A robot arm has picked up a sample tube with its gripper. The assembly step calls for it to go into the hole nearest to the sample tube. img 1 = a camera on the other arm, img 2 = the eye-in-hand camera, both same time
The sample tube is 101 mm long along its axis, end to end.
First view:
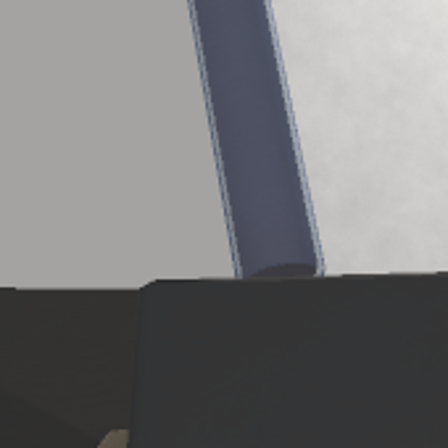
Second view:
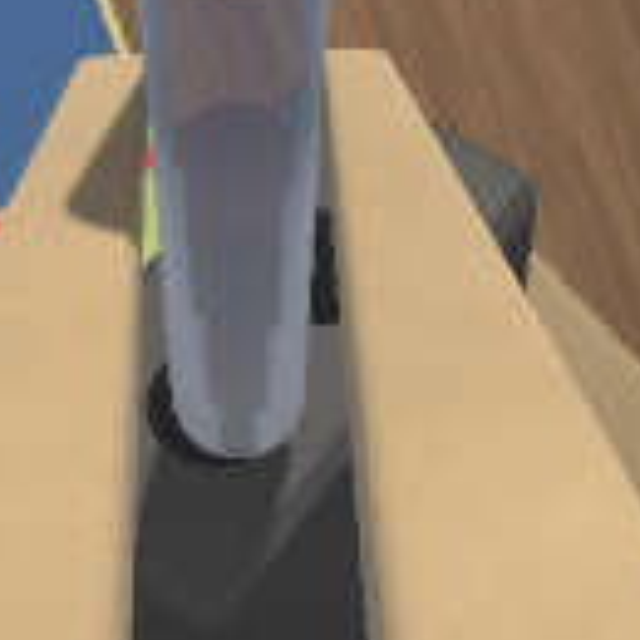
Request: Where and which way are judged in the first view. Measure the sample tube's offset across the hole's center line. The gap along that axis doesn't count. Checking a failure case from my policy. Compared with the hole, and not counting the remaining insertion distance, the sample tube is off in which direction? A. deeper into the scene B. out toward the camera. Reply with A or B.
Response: B
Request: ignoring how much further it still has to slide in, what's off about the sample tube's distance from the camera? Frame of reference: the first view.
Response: it's too close
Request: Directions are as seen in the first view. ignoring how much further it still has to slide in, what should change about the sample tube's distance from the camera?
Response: make it farther
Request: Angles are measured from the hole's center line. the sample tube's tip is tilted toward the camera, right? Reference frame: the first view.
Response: no
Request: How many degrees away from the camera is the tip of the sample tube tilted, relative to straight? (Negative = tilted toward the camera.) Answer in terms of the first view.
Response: 6.9°
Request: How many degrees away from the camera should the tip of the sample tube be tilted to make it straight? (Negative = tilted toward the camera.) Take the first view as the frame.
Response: -6.9°
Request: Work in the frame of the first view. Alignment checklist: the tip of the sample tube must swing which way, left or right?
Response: left
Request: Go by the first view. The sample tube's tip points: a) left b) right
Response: b
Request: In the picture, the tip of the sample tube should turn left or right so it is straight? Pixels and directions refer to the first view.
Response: left
